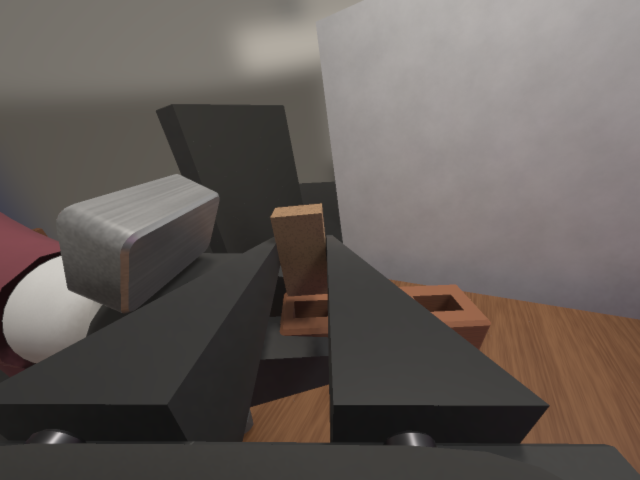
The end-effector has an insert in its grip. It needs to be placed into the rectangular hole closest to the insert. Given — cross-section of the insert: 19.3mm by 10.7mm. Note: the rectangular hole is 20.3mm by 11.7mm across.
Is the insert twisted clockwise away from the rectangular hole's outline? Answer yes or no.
Yes
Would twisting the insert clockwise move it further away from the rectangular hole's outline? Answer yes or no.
Yes
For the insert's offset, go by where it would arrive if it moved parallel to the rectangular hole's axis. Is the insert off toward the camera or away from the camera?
away from the camera
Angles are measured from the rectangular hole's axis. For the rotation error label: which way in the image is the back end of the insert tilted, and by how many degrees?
Left, 5°
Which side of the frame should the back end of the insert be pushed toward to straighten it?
Right
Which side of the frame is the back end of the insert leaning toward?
Left
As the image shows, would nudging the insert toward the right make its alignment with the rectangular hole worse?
No
